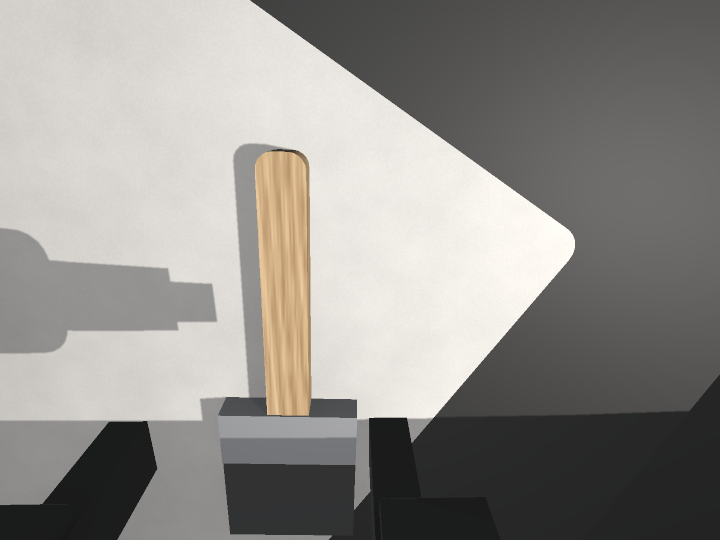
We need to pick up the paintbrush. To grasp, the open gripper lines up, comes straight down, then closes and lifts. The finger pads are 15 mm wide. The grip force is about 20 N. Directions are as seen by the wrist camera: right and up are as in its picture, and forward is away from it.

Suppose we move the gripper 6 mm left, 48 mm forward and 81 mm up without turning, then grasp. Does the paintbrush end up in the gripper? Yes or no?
Yes

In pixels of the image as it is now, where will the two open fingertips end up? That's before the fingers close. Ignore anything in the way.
(201, 166) and (349, 165)

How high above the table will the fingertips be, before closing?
5 mm
